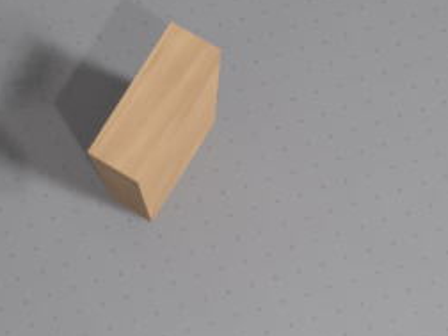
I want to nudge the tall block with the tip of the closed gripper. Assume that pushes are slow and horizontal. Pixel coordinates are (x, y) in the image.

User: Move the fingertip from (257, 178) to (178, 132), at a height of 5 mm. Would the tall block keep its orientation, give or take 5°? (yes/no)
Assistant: no
